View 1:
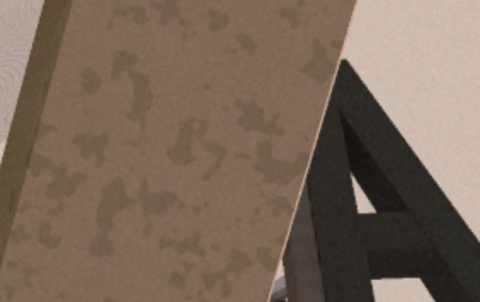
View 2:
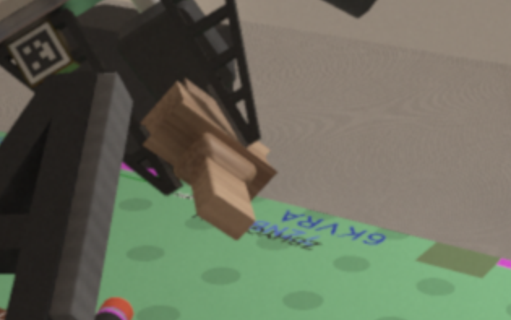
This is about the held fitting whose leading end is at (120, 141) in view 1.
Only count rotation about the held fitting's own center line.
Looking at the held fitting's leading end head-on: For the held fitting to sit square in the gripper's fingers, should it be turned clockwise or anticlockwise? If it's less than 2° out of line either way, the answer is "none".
clockwise
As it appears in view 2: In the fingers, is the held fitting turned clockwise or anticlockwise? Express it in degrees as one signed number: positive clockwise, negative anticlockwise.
-18
